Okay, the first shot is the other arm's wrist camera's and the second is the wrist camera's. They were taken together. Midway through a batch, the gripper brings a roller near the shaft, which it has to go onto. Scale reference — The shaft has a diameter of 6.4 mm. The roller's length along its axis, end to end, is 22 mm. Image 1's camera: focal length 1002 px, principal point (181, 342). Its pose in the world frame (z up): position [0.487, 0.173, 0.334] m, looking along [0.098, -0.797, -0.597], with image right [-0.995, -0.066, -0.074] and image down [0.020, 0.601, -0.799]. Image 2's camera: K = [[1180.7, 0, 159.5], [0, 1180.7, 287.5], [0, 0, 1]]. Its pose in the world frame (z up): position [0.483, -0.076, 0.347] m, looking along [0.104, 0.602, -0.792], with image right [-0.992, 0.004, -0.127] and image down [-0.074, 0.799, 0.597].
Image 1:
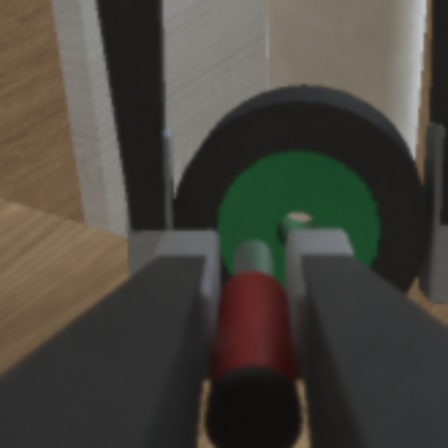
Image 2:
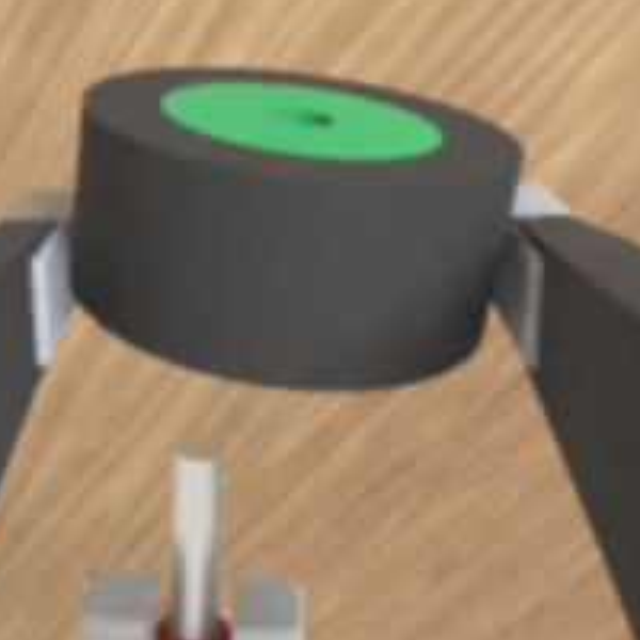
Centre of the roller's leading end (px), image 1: (297, 232)
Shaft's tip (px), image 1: (253, 258)
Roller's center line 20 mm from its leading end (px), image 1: (301, 205)
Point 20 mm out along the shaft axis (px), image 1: (253, 231)
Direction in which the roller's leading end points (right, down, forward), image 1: [-0.15, 0.37, -0.92]
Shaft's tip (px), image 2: (198, 448)
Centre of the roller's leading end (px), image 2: (273, 298)
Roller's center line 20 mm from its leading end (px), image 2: (298, 133)
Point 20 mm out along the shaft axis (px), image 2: (203, 296)
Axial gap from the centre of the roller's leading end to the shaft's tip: 20 mm
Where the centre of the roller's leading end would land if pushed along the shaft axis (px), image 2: (265, 451)
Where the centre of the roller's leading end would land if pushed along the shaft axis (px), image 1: (302, 259)

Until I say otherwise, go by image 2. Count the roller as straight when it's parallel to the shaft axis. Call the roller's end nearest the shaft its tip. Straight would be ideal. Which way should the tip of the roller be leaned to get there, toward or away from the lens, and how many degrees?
Toward the lens, 3°

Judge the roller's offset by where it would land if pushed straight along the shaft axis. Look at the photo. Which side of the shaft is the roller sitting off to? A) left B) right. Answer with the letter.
B

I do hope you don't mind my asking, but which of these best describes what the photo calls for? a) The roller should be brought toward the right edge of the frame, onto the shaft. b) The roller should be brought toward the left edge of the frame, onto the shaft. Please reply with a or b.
b

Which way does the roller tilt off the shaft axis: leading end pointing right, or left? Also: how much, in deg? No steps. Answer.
Left, 5 deg

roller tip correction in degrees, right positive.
5

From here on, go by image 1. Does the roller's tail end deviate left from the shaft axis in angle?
No

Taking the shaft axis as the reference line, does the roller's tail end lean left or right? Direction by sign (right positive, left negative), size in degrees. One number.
5
